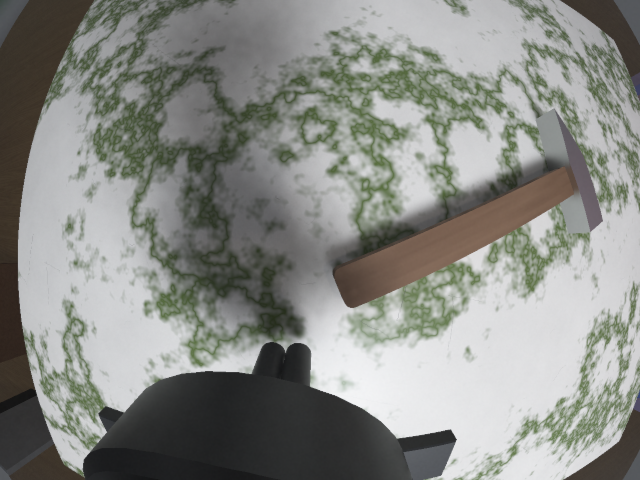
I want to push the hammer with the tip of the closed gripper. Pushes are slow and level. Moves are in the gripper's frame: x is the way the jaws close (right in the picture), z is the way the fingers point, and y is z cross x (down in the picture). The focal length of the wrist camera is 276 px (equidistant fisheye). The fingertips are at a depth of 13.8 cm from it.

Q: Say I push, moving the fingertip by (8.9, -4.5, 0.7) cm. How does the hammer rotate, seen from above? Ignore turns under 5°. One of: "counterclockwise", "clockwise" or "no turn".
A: no turn
